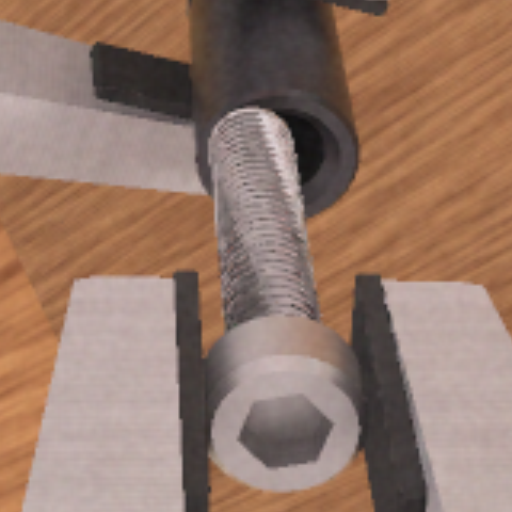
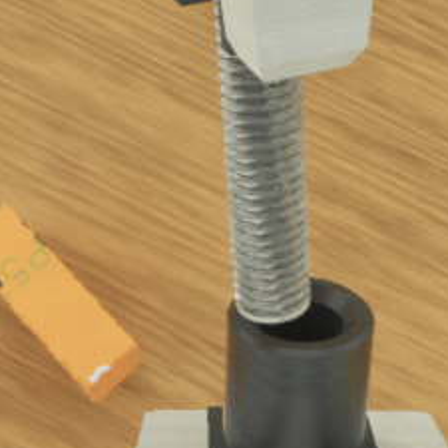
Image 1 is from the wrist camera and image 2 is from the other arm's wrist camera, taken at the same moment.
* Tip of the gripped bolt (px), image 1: (250, 142)
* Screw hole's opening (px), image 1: (278, 161)
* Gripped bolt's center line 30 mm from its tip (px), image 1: (281, 396)
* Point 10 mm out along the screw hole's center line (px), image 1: (288, 243)
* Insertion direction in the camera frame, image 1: [0.02, -0.50, 0.87]
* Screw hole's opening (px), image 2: (300, 311)
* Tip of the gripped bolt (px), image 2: (272, 303)
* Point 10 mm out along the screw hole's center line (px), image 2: (307, 201)
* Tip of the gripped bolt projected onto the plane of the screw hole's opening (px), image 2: (271, 332)
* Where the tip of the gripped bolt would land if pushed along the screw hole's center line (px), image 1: (248, 121)
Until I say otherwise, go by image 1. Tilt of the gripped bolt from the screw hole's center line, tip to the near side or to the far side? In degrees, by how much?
Far side, 5 degrees
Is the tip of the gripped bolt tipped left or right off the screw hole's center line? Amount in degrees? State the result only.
Left, 1 degree
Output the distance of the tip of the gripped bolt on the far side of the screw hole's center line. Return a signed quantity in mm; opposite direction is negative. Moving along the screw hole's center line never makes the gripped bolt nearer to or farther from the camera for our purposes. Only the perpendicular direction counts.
-4
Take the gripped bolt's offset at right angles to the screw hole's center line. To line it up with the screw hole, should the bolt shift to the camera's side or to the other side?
the other side
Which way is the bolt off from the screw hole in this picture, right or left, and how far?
Left, 2 mm
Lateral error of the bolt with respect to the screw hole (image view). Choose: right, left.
Left
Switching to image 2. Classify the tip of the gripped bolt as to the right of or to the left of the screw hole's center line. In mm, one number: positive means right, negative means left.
-2
